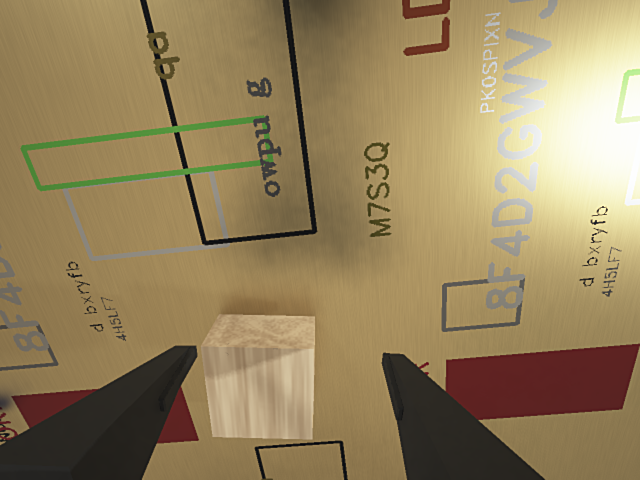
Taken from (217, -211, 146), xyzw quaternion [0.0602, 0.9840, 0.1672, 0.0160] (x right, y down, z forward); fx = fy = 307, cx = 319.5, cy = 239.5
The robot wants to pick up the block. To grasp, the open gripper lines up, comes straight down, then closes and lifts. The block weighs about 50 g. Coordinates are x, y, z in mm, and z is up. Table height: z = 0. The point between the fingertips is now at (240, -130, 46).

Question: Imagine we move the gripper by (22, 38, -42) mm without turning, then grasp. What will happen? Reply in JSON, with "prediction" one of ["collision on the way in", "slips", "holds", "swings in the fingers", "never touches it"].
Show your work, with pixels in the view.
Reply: Open fingertips: (205, 360) and (334, 365)
Their height above the table: 4 mm
Way in: clear.
The fingers overlap it by 23 mm from their tips.
Width at the pads: 52 mm
Once gripped, the pads press on it head-on.
Weight: about 50 g
Center of mass: (264, 375), 1 mm horizontally from the middle of where it's gripped
The pads can hold that.
Answer: {"prediction": "holds"}

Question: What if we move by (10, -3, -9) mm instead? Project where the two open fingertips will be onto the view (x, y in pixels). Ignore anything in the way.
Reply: (181, 332) and (354, 338)
